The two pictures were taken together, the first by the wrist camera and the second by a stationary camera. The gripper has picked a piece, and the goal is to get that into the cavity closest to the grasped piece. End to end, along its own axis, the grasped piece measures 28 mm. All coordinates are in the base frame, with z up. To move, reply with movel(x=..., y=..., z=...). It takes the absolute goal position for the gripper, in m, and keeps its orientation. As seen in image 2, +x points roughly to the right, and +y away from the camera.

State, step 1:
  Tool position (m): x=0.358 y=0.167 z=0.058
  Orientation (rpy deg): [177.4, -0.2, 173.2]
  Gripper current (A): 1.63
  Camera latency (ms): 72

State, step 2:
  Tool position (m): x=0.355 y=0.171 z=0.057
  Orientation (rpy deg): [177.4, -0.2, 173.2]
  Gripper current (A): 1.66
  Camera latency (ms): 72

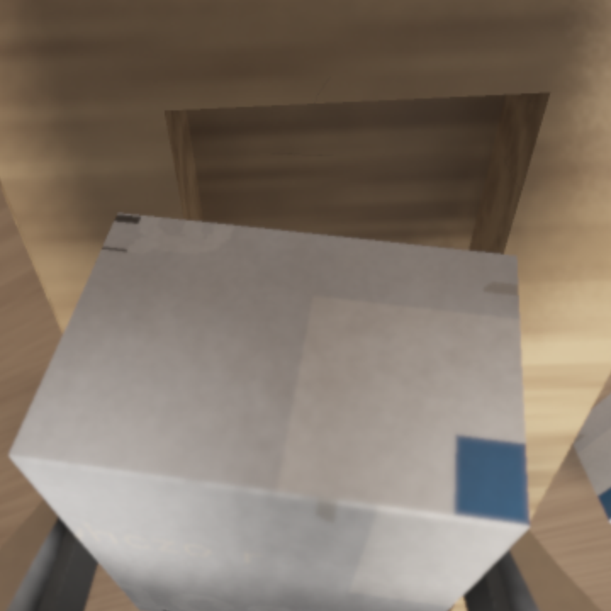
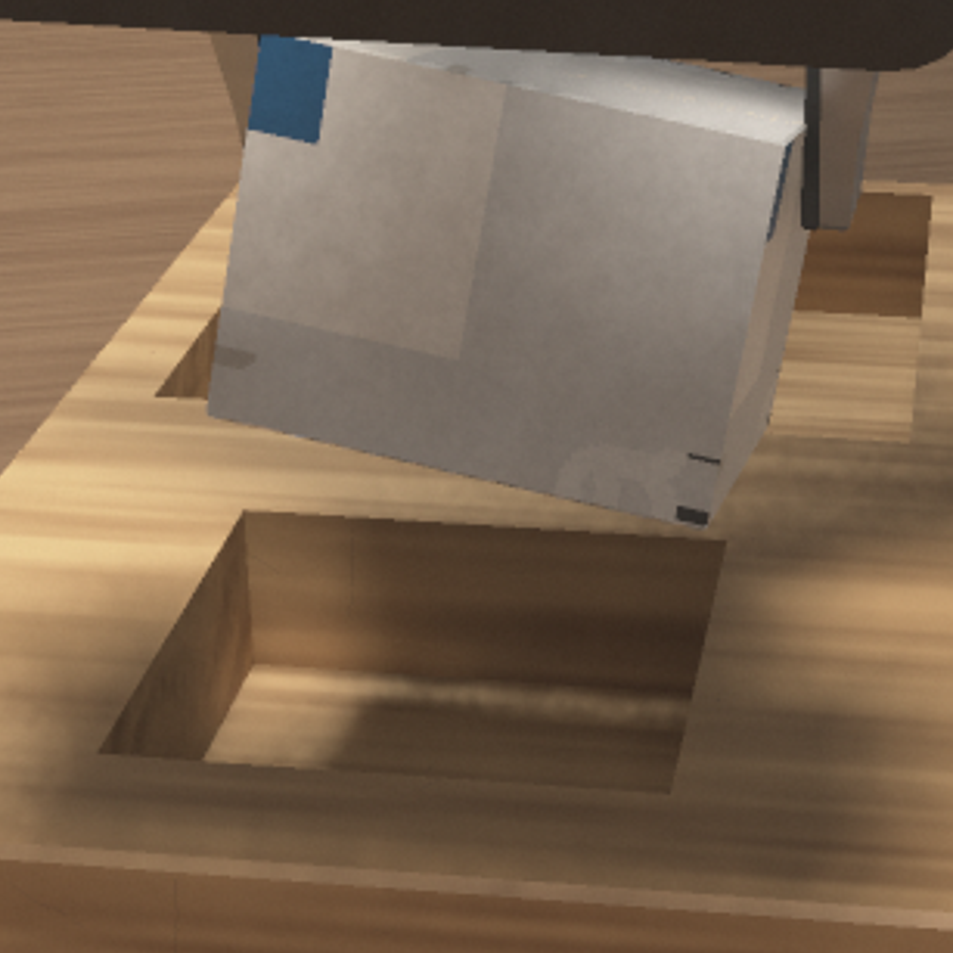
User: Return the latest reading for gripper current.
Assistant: 1.66 A
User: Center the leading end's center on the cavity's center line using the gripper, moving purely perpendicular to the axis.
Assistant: movel(x=0.349, y=0.171, z=0.057)
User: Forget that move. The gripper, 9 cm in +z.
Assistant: movel(x=0.355, y=0.171, z=0.147)
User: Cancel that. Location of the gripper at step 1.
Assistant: x=0.358 y=0.167 z=0.058
